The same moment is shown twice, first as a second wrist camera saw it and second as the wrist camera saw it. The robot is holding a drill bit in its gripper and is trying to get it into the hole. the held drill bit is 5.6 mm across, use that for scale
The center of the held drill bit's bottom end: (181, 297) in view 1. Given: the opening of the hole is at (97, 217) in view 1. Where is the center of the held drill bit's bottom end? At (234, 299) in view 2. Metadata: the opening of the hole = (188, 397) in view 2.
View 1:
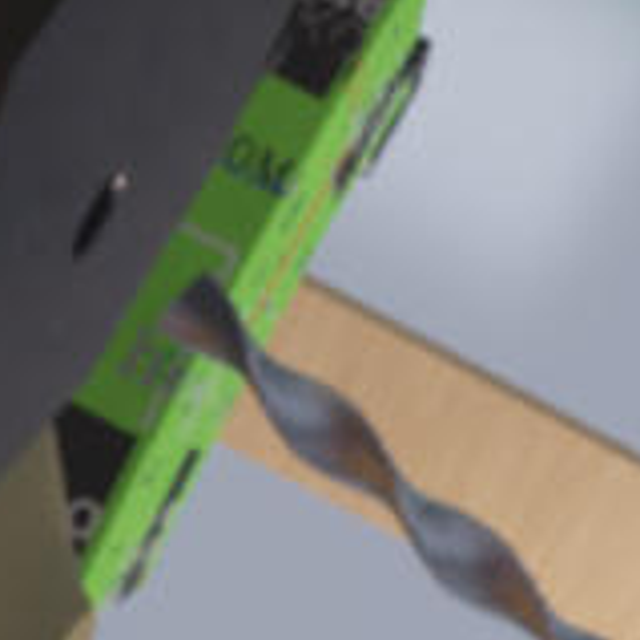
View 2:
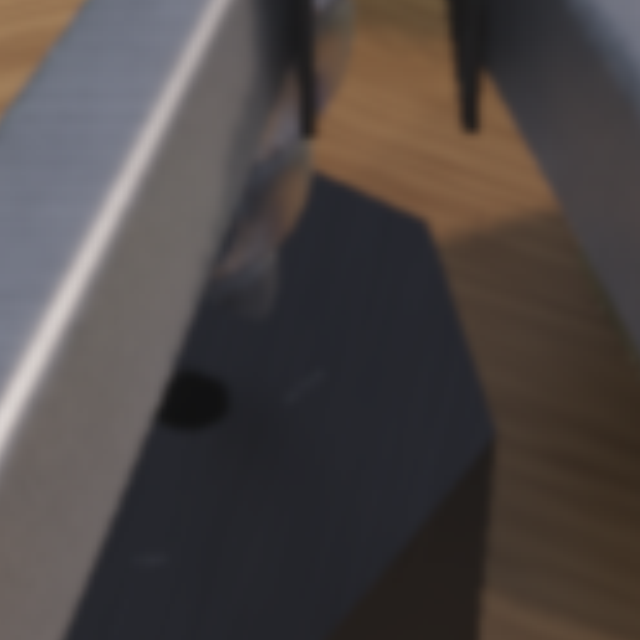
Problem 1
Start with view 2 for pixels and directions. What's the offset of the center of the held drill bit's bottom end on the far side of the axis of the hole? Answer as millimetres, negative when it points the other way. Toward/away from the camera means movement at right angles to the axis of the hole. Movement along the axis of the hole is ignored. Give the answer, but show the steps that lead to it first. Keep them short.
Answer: View 2: leading end at (234, 299), hole at (188, 397)
View 1: leading end at (181, 297), hole at (97, 217)
Let g be the gap along the axis, d the offset away from view 2's camera, and s the offset to the right in view 2
s ≈ 4.2 mm
In view 2 it looks 7.3 mm out along the axis: 0.63 g + 0.78 d - 0.02 s = 7.3
In view 1 it looks 8.0 mm out along the axis: 0.97 g + 0.21 d + 0.1 s = 8.0
Solving: g = 7.0 mm, d = 3.8 mm
=> 3.8
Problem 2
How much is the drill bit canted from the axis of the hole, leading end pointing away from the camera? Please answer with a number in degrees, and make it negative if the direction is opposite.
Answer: 9
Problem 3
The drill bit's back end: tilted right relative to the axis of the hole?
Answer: Yes
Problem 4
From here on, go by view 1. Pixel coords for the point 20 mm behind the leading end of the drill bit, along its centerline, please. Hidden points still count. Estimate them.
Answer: (387, 486)
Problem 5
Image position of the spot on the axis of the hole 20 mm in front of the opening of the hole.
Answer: (353, 353)
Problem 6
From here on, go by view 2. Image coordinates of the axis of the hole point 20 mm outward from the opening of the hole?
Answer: (169, 220)
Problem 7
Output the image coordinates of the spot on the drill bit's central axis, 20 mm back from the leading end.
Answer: (281, 140)
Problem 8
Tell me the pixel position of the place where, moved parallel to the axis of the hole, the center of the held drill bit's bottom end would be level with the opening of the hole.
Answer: (239, 357)
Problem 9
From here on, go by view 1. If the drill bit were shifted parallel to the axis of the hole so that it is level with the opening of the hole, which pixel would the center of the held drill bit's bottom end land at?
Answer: (97, 253)
